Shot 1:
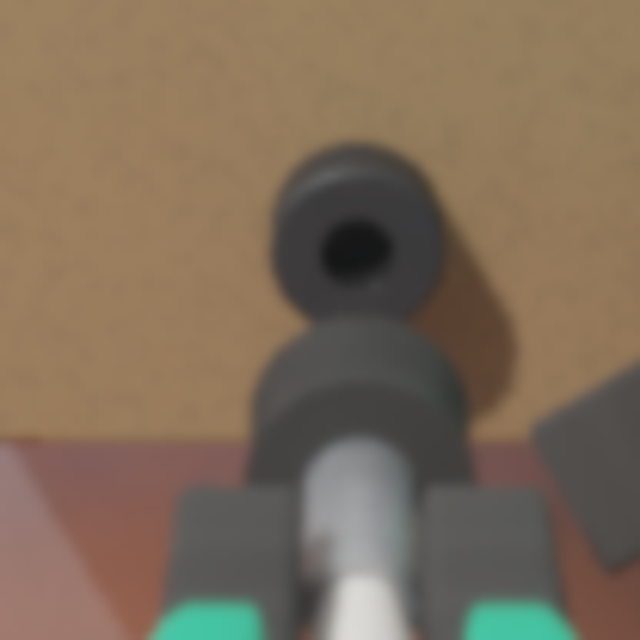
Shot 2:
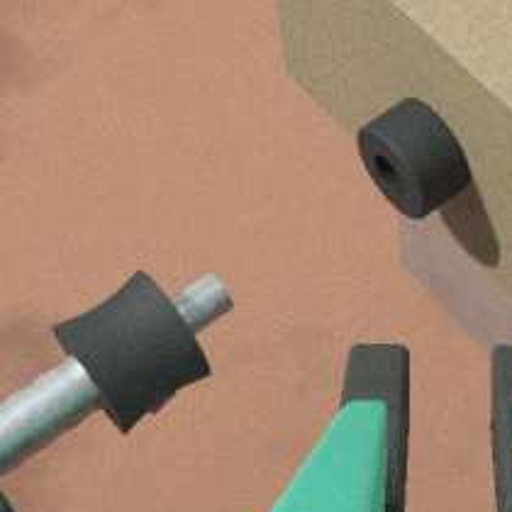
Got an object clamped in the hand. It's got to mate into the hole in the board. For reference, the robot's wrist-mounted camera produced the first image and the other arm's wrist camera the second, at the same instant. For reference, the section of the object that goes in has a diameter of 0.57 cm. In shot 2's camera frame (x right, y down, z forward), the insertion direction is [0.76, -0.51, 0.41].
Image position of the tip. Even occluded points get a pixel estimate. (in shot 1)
(359, 382)
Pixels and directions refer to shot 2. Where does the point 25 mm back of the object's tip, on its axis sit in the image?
(51, 406)
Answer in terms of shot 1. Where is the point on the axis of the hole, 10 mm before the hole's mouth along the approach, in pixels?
(357, 295)
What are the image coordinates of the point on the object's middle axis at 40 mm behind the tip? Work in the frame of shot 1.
(362, 629)
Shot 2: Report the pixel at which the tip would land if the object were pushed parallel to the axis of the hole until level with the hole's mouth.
(389, 176)
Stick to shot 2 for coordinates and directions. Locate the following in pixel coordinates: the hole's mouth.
(389, 174)
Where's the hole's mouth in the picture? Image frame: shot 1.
(357, 254)
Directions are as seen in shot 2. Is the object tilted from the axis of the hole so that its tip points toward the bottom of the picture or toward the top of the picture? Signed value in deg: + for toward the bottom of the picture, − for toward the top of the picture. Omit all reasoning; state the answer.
0.1
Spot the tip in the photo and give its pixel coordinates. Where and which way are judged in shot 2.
(221, 290)
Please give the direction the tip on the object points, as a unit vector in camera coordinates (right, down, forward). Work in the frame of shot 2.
[0.76, -0.51, 0.41]
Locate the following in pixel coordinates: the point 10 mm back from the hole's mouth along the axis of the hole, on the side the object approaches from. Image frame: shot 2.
(331, 214)
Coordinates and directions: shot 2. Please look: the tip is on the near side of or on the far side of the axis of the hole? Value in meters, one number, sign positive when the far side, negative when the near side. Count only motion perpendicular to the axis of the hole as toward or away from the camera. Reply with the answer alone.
0.000
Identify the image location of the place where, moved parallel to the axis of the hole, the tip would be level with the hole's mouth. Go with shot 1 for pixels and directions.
(357, 258)
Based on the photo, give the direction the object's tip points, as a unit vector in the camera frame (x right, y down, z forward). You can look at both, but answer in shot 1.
[-0.02, -0.24, 0.97]
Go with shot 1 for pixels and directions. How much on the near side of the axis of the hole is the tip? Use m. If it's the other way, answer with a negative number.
0.000
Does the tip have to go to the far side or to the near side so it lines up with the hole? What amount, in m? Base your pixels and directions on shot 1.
0.000 m
